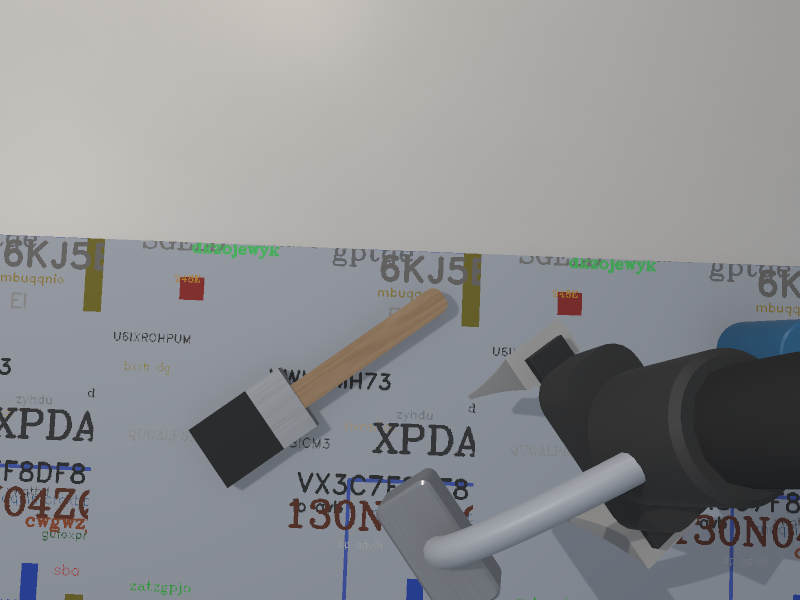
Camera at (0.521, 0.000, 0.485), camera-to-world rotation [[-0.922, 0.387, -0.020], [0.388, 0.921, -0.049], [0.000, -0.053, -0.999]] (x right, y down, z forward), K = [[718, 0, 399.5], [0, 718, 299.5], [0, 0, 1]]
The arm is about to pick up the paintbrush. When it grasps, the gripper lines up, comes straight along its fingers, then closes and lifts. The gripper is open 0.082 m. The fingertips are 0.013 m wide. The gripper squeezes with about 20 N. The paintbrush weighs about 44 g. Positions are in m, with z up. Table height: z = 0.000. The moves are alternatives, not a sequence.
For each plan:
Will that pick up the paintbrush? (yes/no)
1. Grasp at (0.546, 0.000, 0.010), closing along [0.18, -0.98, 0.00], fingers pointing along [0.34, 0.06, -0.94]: yes
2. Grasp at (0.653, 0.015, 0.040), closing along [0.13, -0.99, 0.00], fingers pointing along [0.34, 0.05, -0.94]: no
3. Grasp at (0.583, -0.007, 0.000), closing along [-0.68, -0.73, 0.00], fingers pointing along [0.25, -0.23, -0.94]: no
